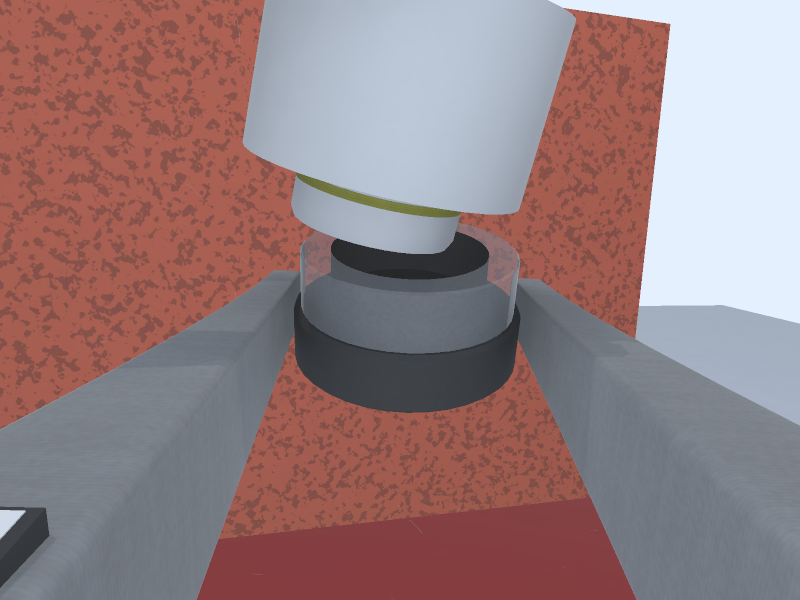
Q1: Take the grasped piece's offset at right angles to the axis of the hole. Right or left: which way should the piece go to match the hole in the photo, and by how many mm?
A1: Right, 7.7 mm

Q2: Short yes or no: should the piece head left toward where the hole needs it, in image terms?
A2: No

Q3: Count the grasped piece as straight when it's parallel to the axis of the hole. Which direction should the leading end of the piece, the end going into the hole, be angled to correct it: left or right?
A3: right

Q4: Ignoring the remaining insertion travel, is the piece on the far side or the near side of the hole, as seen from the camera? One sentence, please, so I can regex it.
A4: It is on the near side.

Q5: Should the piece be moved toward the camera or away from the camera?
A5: away from the camera

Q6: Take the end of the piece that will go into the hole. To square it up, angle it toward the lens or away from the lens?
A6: Away from the lens
